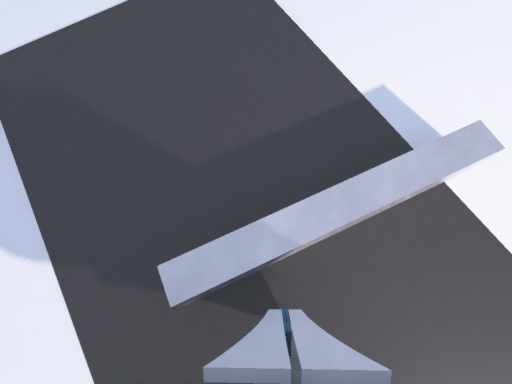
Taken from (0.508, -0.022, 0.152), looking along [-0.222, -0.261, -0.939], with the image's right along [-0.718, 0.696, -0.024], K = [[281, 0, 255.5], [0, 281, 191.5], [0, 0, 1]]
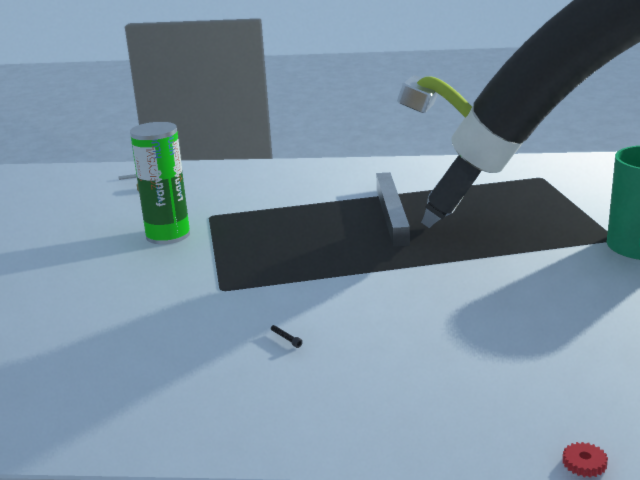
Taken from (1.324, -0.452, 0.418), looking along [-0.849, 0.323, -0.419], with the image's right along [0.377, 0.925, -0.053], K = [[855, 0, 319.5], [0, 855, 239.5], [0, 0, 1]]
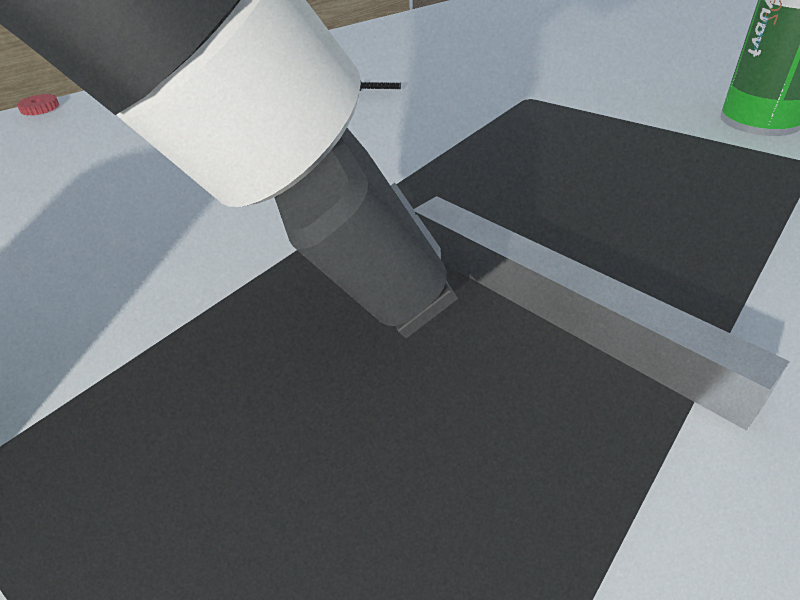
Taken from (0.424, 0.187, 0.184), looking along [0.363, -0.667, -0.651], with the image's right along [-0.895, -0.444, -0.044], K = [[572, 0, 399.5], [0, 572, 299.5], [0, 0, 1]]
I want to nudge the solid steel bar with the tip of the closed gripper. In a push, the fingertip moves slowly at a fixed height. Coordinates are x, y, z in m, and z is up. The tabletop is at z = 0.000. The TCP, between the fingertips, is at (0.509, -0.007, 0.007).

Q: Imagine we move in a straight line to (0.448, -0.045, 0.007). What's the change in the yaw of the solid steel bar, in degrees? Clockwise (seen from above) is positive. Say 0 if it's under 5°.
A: 24
